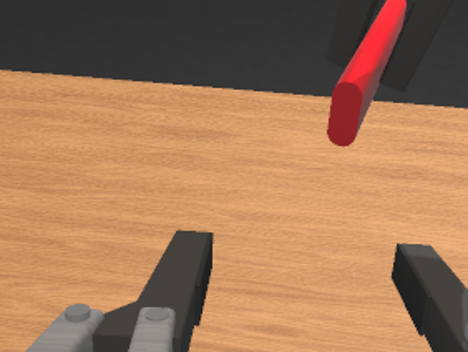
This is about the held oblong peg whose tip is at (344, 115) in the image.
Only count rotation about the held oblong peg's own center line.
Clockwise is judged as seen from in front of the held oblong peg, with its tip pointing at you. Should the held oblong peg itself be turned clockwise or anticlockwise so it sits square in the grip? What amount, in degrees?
11.8 degrees clockwise
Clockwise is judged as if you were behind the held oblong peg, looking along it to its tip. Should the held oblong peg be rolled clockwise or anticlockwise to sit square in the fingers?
Anticlockwise
